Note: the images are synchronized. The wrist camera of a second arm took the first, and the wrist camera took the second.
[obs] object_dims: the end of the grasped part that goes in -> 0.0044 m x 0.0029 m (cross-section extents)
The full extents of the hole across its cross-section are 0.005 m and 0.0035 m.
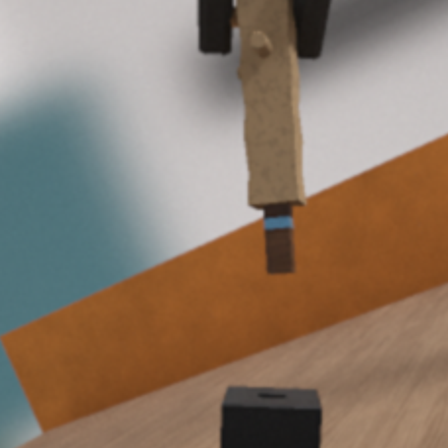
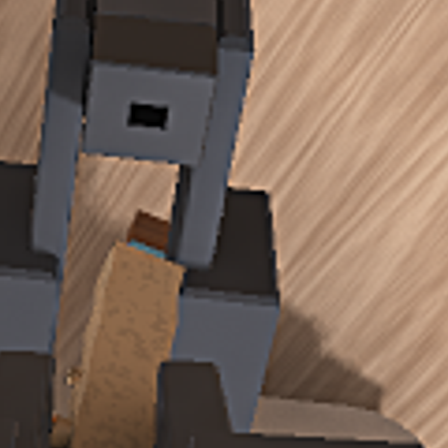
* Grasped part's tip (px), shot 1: x=281, y=273
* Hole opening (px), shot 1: x=272, y=395
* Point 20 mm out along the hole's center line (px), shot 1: x=276, y=282
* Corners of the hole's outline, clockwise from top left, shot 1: x=258, y=393, x=286, y=394, x=286, y=398, x=257, y=397
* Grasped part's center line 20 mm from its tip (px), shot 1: x=274, y=155
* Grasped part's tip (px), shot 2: x=149, y=224
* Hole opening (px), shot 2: x=147, y=116
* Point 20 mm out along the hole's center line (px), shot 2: x=145, y=206
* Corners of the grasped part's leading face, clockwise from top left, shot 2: x=137, y=208, x=170, y=221, x=161, y=239, x=129, y=226
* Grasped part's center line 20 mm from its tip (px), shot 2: x=133, y=314
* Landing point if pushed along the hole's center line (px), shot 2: x=152, y=125
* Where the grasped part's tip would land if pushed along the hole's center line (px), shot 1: x=276, y=397

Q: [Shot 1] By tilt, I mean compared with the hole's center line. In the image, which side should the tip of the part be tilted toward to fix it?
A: Left

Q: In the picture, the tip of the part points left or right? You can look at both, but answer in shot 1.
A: right

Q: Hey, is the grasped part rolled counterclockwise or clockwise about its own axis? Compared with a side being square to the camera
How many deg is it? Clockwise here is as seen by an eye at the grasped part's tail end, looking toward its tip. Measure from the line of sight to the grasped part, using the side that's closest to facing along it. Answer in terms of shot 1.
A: Can't tell exactly from this view: somewhere between 38.0 degrees clockwise and 2.0 degrees clockwise. I'd look again from closer, or from another side.

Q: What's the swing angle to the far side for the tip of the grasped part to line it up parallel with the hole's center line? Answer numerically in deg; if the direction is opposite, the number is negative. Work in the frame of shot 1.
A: 7.2

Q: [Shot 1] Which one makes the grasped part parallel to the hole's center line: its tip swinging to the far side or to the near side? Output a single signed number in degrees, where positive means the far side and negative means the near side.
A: 7.2

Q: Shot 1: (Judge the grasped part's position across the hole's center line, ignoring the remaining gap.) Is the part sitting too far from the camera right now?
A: No

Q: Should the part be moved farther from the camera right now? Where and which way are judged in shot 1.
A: Yes

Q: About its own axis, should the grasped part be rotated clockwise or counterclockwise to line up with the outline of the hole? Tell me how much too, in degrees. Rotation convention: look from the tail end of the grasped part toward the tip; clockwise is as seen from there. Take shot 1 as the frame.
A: Hard to tell from this view: probably between 15.0 degrees clockwise and 18.0 degrees counterclockwise. A closer look or another angle would help.

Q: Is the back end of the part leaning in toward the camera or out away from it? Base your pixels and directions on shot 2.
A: toward

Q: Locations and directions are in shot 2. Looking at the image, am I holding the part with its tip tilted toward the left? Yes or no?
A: No

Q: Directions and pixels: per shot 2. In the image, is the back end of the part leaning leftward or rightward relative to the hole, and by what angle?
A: Leftward, 4.6°
